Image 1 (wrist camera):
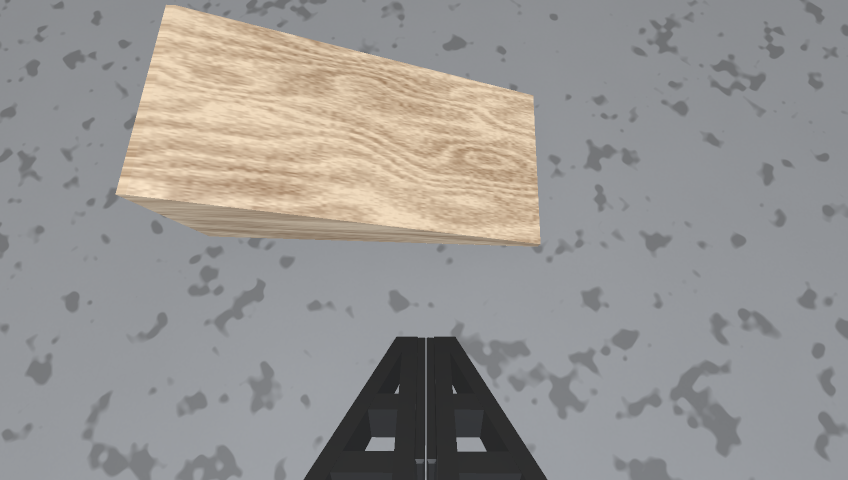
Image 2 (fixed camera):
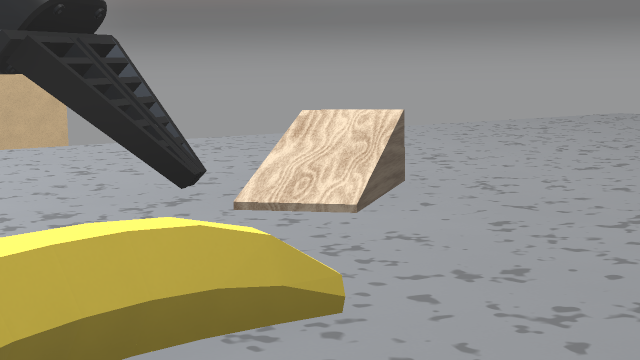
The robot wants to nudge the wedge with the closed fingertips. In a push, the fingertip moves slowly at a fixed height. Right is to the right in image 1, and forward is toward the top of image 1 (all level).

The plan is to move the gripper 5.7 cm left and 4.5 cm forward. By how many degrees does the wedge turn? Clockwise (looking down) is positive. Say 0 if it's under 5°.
18

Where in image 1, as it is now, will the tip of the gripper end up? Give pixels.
(217, 176)

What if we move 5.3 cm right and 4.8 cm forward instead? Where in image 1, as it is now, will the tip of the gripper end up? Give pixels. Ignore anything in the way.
(617, 167)

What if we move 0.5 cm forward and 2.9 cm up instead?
(425, 322)
